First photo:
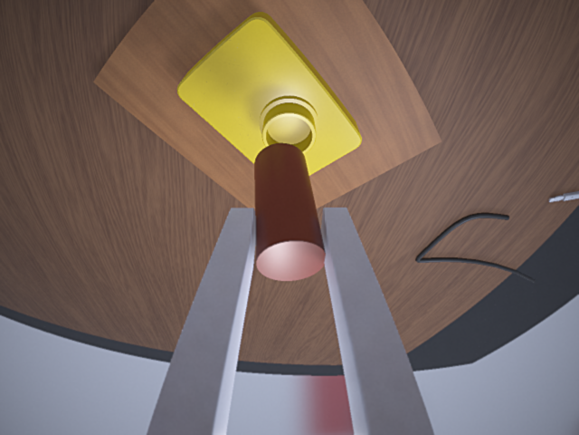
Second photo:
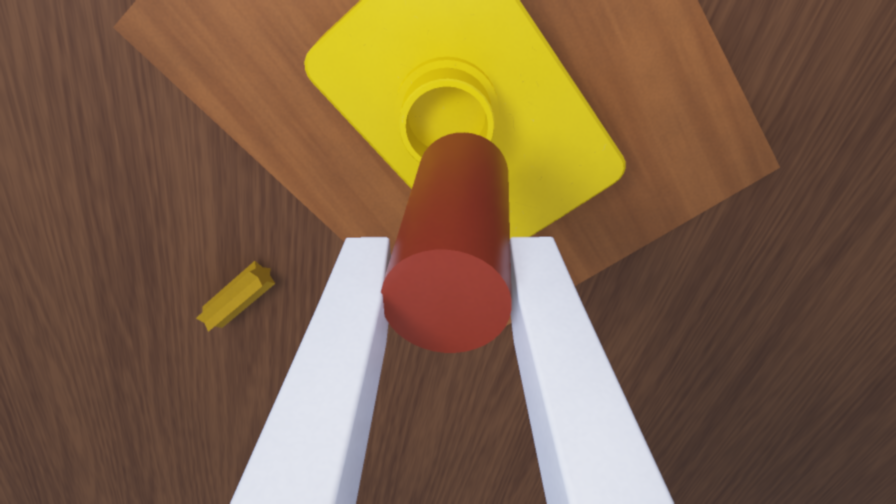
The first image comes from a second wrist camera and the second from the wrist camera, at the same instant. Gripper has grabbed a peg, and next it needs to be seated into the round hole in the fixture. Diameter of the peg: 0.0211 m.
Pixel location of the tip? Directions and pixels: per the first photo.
[280, 164]
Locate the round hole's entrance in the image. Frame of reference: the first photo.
[289, 136]
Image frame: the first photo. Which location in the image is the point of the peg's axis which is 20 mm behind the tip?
[284, 198]
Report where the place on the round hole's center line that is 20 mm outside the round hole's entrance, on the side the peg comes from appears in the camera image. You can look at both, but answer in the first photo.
[289, 161]
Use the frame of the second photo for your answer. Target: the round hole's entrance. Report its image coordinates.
[446, 127]
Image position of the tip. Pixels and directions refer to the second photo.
[463, 175]
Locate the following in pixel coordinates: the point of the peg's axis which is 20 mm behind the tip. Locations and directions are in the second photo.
[457, 218]
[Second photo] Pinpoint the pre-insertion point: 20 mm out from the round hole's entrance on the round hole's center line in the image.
[446, 158]
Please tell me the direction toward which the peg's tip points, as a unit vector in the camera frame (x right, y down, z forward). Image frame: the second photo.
[0.08, -0.55, 0.83]
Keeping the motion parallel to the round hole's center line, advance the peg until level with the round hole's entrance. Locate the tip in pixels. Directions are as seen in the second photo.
[460, 135]
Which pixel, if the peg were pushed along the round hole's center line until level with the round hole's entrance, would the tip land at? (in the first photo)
[281, 132]
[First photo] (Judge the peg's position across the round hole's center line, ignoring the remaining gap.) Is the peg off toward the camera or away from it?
toward
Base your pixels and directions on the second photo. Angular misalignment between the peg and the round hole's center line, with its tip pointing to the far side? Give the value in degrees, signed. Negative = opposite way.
0
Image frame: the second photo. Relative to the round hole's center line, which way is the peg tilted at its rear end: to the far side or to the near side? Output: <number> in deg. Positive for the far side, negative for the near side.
0
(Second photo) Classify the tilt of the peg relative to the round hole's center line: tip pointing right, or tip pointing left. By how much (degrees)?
5° right
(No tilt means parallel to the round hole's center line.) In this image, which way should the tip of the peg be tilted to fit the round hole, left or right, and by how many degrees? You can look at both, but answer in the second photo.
Left, 5 degrees
